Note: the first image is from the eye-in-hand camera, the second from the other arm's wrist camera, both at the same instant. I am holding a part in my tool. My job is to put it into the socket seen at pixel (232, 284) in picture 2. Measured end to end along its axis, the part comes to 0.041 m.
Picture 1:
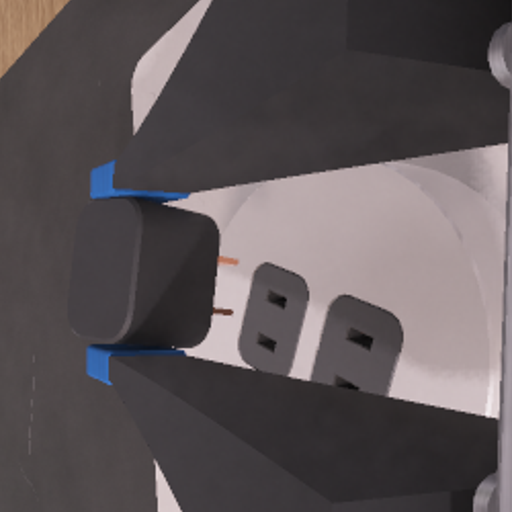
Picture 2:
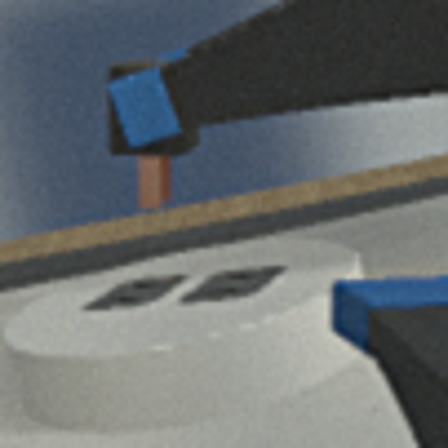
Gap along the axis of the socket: 22.7 mm
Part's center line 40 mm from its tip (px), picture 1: (104, 268)

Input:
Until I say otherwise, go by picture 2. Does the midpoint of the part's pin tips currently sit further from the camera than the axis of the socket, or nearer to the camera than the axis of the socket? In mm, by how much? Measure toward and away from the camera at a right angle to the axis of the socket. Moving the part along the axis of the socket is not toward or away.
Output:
Further, 21.0 mm

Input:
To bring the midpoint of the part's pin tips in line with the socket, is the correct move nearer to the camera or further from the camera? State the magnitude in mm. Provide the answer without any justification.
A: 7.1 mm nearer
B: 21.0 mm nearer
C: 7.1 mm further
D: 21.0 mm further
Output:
B
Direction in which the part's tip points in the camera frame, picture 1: [0.78, 0.10, 0.62]
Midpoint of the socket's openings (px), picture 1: (352, 362)
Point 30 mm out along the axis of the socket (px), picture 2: (209, 179)
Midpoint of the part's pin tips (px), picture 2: (155, 205)
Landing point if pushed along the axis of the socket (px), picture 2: (172, 279)
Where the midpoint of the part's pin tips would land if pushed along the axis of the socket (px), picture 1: (295, 291)

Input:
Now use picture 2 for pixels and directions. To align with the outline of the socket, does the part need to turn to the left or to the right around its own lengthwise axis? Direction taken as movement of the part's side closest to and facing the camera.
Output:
Left

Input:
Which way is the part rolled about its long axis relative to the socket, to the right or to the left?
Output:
Right
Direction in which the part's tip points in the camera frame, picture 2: [-0.01, 1.00, 0.06]
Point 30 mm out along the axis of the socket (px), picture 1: (253, 362)
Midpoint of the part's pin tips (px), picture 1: (227, 287)

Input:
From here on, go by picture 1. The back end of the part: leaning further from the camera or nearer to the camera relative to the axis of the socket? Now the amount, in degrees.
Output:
Nearer, 11.7°

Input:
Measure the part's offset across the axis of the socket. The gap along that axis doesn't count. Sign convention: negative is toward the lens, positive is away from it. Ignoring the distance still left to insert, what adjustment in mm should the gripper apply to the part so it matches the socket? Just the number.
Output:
-20.1

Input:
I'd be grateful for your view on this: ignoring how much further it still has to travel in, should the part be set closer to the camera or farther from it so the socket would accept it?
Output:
closer
